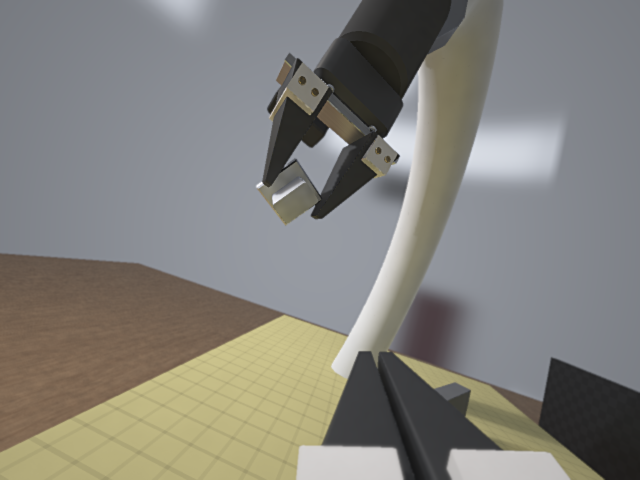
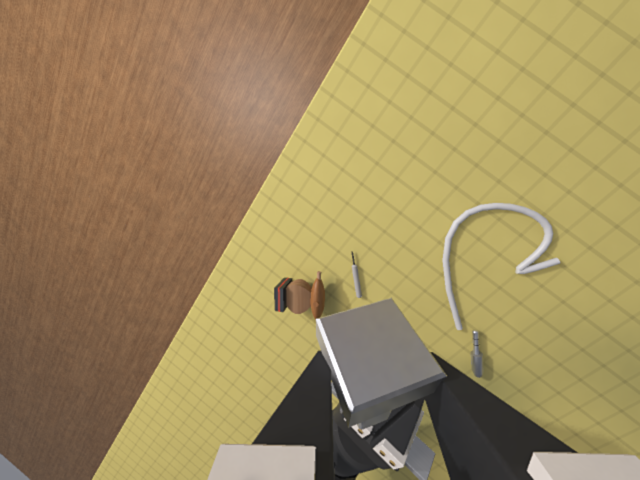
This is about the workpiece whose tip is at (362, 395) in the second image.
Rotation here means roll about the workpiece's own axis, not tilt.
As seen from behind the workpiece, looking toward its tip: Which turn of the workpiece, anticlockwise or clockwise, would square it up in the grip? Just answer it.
clockwise
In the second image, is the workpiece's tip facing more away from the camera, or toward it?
away
